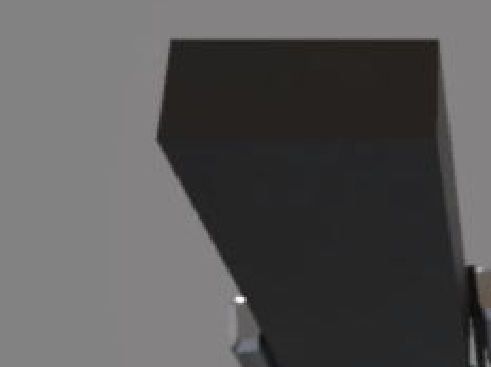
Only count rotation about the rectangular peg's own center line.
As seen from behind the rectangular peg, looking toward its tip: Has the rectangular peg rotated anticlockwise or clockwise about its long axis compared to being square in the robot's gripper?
anticlockwise

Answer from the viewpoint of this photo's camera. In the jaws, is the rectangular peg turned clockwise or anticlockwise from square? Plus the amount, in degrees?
clockwise, 7 degrees

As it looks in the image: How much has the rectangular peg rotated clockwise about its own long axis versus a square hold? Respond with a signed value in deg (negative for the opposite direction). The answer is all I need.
7
